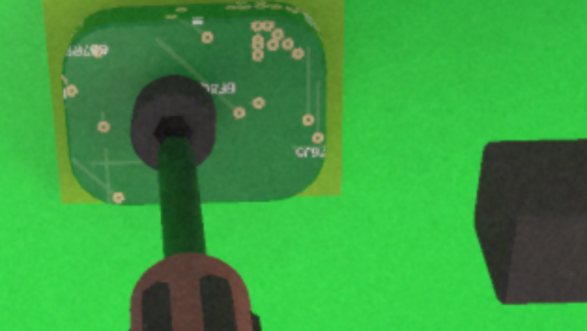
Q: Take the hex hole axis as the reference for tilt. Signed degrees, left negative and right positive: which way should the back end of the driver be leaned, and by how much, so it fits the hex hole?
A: -4°

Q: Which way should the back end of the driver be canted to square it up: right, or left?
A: It should be canted left.

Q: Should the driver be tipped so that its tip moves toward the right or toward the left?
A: Its tip should move toward the right.

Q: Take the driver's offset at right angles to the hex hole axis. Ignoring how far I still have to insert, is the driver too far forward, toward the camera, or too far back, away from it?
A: It's too far forward.

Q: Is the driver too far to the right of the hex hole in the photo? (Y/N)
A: Y
